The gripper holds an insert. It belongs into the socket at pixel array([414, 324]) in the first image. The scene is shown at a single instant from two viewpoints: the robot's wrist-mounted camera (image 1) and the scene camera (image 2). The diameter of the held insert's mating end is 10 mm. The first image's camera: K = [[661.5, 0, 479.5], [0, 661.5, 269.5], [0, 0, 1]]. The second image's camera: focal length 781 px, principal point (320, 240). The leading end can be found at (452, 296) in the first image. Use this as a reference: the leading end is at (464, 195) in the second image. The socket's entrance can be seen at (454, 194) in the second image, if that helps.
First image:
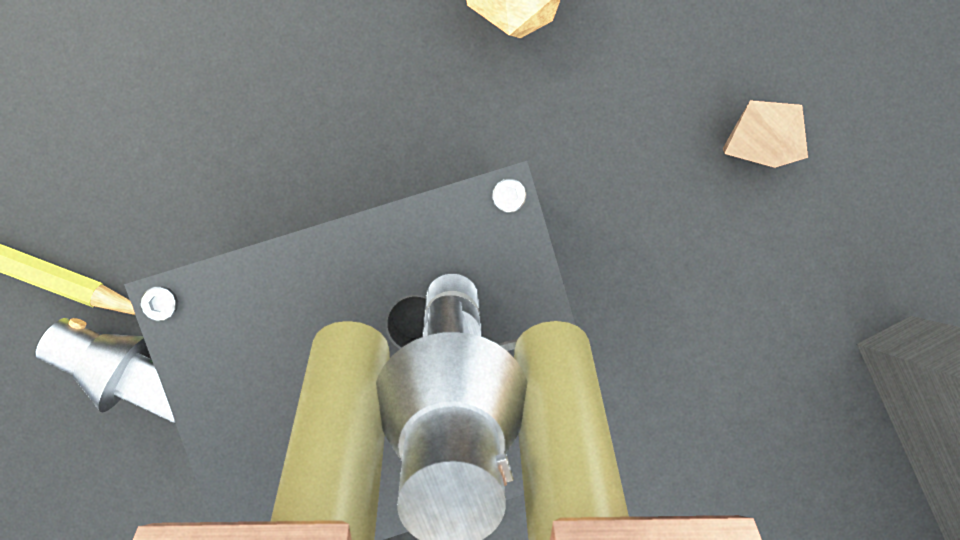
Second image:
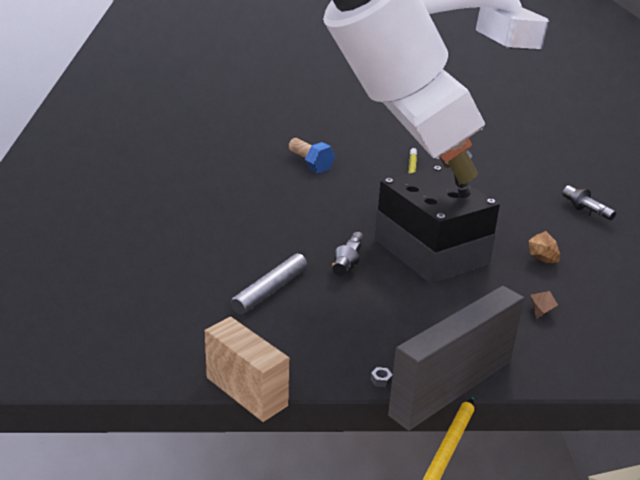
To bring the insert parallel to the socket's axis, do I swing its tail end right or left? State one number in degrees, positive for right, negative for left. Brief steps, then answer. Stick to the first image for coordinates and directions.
Leading end at (452, 296)
50 mm back along its center line: (451, 461)
If it were straight, that would be at (458, 352)
The difference has a component of 7.2 px left
At about 8.16 px/mm, that's 7.2 / 8.16 = 0.9 mm
Its tail end leans asin(0.9 / 50) = 1° that way, so its leading end points right
So: 1

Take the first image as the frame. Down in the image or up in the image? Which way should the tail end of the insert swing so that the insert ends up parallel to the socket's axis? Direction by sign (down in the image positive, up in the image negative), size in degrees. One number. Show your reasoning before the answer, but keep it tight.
Leading end at (452, 296)
50 mm back along its center line: (451, 461)
If it were straight, that would be at (458, 352)
The difference has a component of 114.5 px down in the image
At about 7.95 px/mm, that's 114.5 / 7.95 = 14.4 mm
Its tail end leans asin(14.4 / 50) = 17° that way, so its leading end points up in the image
So: -17

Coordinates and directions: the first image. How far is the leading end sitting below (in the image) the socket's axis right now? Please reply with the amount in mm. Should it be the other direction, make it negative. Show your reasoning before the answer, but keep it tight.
Leading end at (452, 296), socket at (414, 324)
Gap along the axis ≈ 3.1 mm
Pushed straight in, it lands at (452, 294)
Its miss has a component of 29.4 px up in the image
Scale that way ≈ 4.95 px/mm
Offset = 29.4 / 4.95 = 5.9 mm
So: -5.9
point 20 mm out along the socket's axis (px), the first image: (410, 344)
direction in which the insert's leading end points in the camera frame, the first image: [-0.04, -0.38, 0.93]
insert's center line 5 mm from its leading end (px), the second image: (463, 190)
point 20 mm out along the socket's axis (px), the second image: (457, 173)
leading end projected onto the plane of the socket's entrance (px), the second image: (463, 198)

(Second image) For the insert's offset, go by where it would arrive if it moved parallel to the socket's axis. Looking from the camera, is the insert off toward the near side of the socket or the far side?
Near side

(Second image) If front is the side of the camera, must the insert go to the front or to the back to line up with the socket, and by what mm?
To the back, 3.9 mm.

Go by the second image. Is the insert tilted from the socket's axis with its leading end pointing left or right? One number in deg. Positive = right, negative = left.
15

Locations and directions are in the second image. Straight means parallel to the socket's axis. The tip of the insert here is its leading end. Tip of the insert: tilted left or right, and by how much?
Right by 15°
